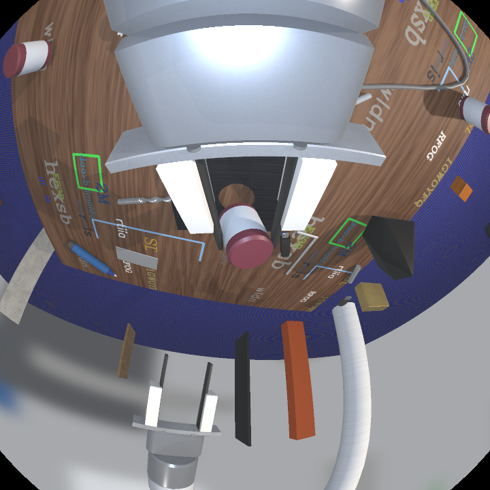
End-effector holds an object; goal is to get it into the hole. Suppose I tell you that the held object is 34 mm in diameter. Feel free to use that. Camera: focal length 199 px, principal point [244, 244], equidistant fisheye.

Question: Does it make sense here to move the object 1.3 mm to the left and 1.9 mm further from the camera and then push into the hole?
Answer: Not yet. Tilt the object's tail end 14° to the left and 2° further from the camera, pivoting on its leading end. Then make that move, and slide it straight in.

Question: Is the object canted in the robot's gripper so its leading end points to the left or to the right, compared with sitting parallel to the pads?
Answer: Left

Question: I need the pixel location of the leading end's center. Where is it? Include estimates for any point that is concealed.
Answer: [237, 218]

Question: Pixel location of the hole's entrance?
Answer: [236, 199]

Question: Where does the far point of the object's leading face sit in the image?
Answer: [237, 231]

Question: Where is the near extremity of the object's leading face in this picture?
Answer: [237, 203]

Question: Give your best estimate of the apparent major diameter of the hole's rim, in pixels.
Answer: 36

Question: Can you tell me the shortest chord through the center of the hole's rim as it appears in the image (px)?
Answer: 30

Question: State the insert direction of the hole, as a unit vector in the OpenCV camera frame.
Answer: [-0.01, -0.73, 0.68]

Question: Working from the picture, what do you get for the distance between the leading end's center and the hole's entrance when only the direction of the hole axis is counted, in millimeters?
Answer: 31.5

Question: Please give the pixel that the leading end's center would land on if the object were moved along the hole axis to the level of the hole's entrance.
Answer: [238, 197]

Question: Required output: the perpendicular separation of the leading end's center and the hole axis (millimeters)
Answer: 2.3
